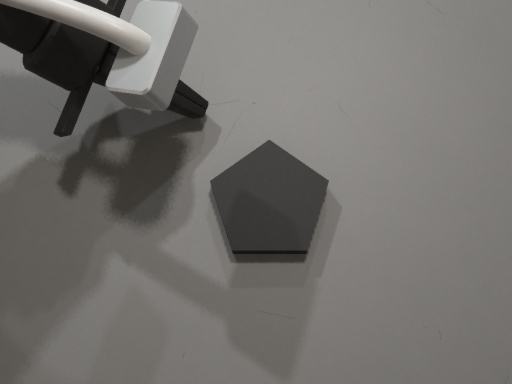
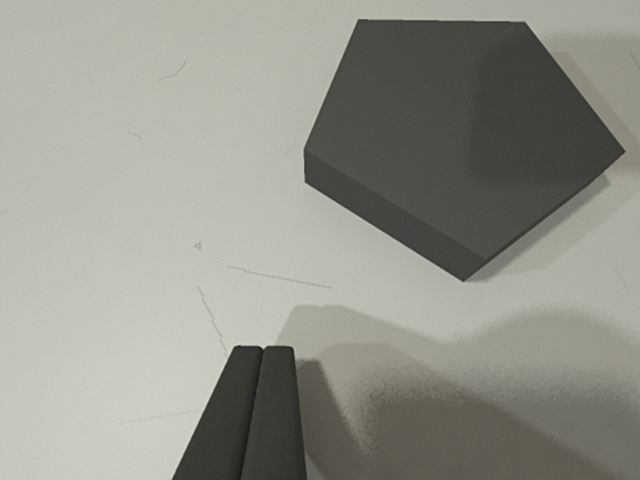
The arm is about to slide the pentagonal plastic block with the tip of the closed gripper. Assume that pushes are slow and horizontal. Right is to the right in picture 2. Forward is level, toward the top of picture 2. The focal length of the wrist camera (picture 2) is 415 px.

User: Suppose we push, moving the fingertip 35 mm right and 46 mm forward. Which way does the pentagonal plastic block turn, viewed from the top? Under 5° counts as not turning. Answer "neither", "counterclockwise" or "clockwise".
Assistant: neither

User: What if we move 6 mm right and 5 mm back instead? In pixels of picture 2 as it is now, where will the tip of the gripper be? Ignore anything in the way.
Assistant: [295, 395]
